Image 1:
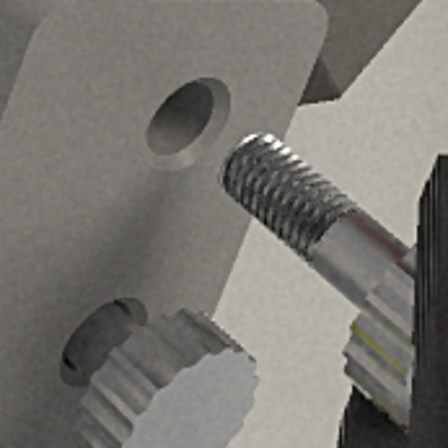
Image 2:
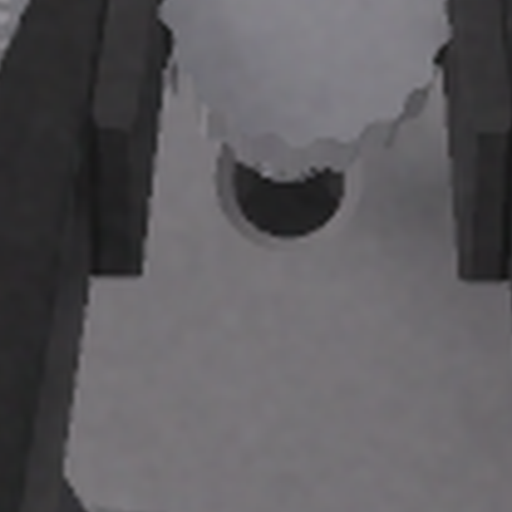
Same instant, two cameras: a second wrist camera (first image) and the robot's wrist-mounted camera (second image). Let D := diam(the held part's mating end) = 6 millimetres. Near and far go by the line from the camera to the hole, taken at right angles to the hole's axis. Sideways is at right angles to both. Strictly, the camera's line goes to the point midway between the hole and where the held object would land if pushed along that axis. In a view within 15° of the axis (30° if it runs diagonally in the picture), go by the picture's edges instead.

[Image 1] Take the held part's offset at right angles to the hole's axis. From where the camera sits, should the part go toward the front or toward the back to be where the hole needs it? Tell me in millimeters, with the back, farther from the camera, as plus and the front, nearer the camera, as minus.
-1 mm
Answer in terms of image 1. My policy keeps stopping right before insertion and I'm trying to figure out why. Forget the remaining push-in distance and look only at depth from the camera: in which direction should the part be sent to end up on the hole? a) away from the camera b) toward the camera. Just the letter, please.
b
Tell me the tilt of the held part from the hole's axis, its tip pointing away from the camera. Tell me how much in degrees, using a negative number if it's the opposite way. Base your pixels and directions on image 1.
-1.4
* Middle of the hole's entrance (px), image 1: (188, 125)
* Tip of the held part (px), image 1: (246, 160)
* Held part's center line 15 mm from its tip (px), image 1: (373, 269)
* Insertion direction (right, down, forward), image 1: [-0.72, -0.43, 0.54]
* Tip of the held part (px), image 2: (288, 131)
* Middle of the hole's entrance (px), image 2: (289, 175)
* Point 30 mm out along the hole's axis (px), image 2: (288, 27)
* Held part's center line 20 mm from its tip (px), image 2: (303, 29)
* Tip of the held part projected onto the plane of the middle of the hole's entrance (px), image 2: (288, 158)
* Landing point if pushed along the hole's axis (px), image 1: (197, 122)
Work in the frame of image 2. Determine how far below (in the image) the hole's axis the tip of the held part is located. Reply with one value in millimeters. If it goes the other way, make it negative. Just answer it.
-1
